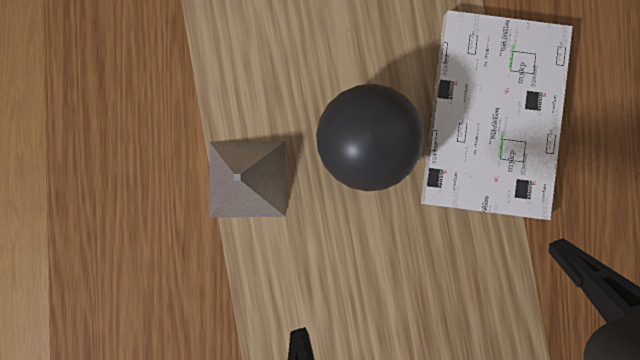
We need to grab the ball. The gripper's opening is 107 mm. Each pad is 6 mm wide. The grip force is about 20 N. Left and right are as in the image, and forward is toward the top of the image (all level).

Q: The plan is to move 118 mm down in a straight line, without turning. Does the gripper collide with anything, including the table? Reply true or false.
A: false
